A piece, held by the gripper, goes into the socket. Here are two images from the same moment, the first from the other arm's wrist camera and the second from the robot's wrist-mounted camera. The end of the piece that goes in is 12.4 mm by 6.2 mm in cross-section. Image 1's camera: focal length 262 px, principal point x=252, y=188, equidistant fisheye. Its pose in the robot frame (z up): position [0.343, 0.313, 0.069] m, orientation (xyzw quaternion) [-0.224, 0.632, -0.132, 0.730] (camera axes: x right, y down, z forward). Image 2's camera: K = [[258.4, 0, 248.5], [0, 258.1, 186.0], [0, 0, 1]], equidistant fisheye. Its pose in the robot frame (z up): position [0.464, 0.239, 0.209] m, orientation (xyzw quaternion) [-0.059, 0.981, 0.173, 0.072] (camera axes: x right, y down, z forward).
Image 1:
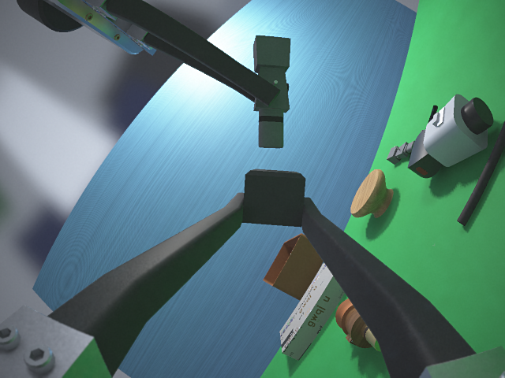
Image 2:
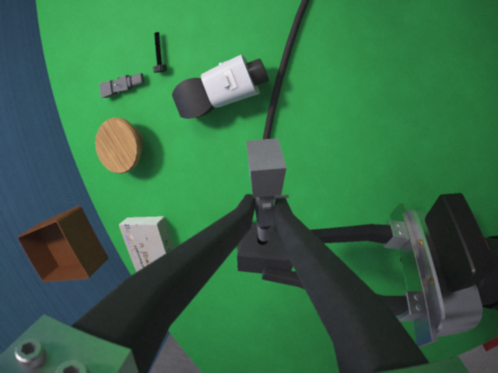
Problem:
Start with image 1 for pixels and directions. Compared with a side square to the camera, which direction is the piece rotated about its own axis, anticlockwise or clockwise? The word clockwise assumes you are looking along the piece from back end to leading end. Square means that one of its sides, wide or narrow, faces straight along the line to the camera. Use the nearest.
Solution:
Anticlockwise
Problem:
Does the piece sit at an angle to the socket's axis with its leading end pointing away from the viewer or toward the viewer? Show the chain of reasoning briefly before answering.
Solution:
Leading end at x=270, y=147
50 mm back along its center line: x=271, y=54
If it were straight, that would be at x=276, y=52
The difference has a component of 1.5 px away from the viewer
At about 0.76 px/mm, that's 1.5 / 0.76 = 2.0 mm
Its back end leans asin(2.0 / 50) = 2° that way, so its leading end points toward the viewer
So: Toward
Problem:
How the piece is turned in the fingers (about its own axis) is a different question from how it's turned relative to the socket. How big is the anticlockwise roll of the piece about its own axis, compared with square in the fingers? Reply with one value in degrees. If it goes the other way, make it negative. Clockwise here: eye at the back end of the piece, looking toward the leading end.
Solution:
12
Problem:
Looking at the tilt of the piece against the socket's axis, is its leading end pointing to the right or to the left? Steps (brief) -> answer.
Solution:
Leading end at x=270, y=147
50 mm back along its center line: x=271, y=54
If it were straight, that would be at x=276, y=52
The difference has a component of 4.8 px to the left
At about 1.94 px/mm, that's 4.8 / 1.94 = 2.5 mm
Its back end leans asin(2.5 / 50) = 3° that way, so its leading end points to the right
So: Right
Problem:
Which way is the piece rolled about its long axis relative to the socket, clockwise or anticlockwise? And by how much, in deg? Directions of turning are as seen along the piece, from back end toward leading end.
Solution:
12° anticlockwise
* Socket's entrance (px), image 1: x=279, y=171
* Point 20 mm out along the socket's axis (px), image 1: x=281, y=130
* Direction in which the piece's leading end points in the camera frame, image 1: [-0.02, 1.00, 0.06]
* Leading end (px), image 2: x=263, y=232
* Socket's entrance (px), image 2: x=262, y=236
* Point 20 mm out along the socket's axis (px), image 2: x=264, y=215
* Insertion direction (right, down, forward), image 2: [-0.01, 0.70, 0.71]
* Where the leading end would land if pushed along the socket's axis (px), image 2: x=262, y=242
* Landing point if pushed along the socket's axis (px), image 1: x=269, y=170
